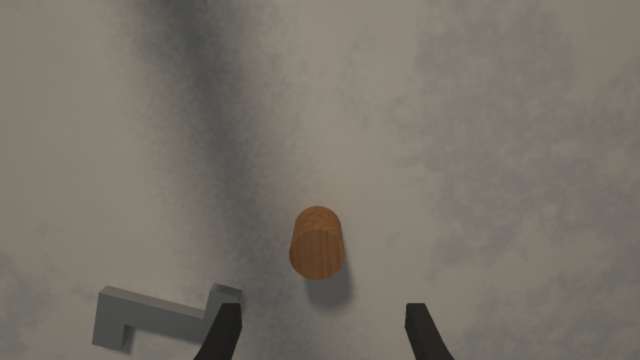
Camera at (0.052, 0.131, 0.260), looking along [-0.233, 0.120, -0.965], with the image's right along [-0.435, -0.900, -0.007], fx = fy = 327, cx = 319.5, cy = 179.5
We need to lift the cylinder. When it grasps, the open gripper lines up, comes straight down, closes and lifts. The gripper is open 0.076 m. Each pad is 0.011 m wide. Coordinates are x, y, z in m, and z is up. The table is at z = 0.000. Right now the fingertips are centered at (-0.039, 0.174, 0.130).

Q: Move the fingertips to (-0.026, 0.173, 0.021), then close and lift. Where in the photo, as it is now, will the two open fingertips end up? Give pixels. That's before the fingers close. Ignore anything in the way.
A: (268, 210) and (366, 209)

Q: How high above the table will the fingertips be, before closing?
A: 0.021 m

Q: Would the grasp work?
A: No.

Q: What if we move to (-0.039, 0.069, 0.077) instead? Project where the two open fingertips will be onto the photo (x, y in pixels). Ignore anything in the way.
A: (420, 189) and (551, 188)

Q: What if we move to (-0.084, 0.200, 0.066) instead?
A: (262, 319) and (372, 319)

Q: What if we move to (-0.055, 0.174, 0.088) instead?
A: (271, 291) and (398, 290)

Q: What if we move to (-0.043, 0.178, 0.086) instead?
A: (257, 275) and (384, 274)

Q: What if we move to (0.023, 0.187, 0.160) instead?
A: (96, 248) and (322, 248)

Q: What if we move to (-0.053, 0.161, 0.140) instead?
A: (278, 345) and (452, 345)
